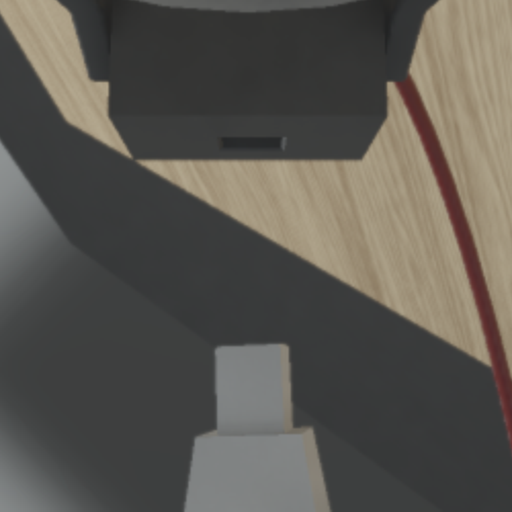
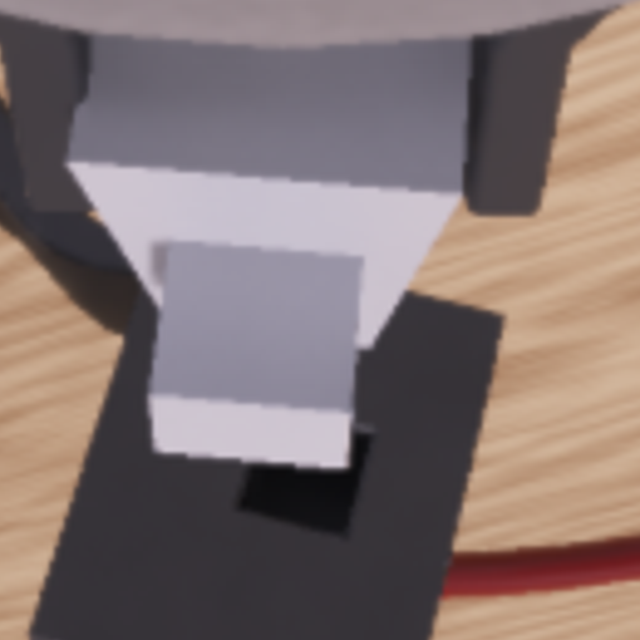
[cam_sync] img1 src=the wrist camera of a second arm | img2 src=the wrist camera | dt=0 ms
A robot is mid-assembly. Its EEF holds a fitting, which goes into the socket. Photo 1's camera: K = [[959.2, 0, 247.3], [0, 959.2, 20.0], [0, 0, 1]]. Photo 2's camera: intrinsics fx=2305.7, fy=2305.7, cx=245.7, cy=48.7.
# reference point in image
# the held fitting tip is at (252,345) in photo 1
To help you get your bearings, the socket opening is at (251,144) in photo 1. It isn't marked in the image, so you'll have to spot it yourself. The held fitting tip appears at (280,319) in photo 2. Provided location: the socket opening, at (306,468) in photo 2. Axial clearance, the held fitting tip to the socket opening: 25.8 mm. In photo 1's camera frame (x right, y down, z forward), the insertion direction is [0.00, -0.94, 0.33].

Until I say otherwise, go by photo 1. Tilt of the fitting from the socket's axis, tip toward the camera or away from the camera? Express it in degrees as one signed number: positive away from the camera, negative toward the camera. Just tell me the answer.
+1

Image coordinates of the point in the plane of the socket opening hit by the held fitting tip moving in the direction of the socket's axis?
(252,141)

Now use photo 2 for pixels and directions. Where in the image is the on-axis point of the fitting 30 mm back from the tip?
(282,72)

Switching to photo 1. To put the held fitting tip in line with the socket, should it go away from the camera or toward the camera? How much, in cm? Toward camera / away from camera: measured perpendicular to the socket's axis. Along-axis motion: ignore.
Away, 0.21 cm

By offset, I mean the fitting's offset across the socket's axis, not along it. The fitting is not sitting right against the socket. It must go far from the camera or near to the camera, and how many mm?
Far from the camera, by 2.1 mm.

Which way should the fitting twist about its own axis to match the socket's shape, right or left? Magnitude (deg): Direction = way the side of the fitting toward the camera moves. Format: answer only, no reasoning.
Right, 10°

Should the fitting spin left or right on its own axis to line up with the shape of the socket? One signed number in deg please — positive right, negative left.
+10

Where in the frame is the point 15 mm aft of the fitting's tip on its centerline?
(257,479)

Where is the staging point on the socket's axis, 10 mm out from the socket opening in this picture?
(251,219)

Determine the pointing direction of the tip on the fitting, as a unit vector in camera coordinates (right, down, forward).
[-0.04, -0.94, 0.34]

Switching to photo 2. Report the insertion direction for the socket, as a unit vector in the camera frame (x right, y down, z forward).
[0.01, 0.51, 0.86]

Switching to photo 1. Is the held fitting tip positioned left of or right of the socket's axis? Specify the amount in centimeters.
Right, 0.01 cm

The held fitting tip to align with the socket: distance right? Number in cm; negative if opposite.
-0.01

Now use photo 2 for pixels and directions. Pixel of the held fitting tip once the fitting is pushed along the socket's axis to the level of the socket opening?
(279,460)

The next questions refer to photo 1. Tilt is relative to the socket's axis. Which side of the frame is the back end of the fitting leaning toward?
Right

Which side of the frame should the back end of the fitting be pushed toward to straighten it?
Left

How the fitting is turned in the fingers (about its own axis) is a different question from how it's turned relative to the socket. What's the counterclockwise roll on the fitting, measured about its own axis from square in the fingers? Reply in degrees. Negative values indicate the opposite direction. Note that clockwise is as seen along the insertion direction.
-5

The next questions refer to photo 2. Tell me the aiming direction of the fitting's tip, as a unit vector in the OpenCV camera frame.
[0.01, 0.54, 0.84]
